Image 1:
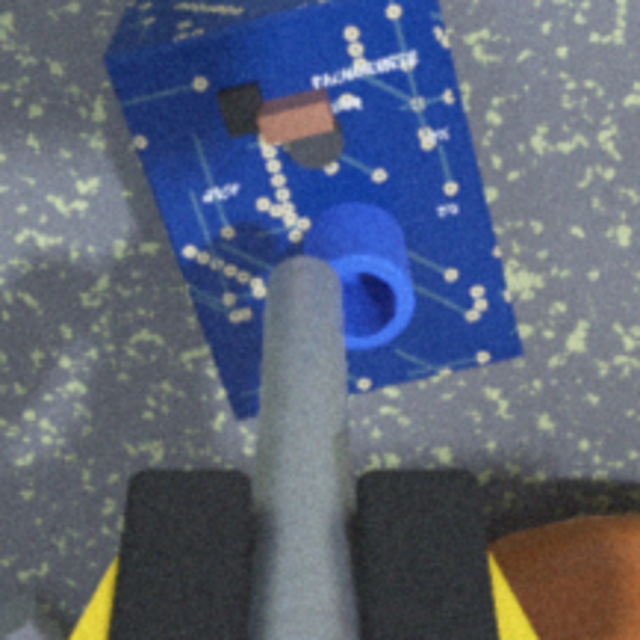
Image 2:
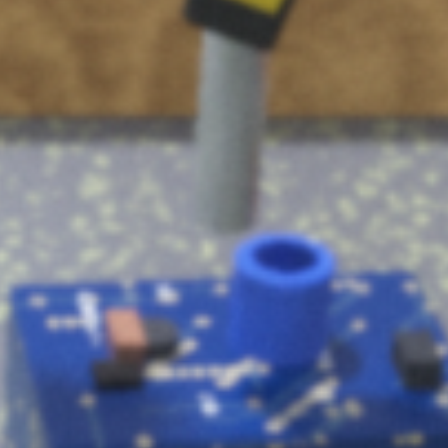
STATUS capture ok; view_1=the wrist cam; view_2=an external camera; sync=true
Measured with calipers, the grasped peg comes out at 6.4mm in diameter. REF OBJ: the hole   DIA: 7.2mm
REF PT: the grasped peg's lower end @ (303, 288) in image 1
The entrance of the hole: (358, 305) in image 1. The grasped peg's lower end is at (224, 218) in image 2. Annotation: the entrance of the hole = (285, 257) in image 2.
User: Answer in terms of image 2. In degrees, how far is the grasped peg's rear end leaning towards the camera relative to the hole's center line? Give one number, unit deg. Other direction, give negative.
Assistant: 0
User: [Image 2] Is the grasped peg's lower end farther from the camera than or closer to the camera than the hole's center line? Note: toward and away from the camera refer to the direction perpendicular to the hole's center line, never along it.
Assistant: Closer
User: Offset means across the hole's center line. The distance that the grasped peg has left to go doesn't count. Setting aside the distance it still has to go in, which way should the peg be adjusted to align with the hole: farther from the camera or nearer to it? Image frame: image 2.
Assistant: Farther
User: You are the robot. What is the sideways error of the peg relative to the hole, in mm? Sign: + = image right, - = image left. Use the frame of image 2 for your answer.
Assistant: -6.4 mm
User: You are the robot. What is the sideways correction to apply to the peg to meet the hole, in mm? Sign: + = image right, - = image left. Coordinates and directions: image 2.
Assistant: +6.4 mm
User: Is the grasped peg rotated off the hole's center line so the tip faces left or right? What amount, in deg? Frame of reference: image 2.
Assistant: 0°
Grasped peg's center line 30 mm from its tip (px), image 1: (303, 587)
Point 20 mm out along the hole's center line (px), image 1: (372, 464)
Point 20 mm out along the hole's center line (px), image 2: (301, 80)
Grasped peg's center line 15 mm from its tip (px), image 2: (234, 82)
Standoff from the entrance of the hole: 6.6 mm
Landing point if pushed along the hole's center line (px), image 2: (220, 275)
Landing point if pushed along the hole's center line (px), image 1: (303, 246)
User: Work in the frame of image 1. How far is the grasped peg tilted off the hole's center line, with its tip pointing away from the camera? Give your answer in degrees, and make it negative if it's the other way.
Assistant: 0
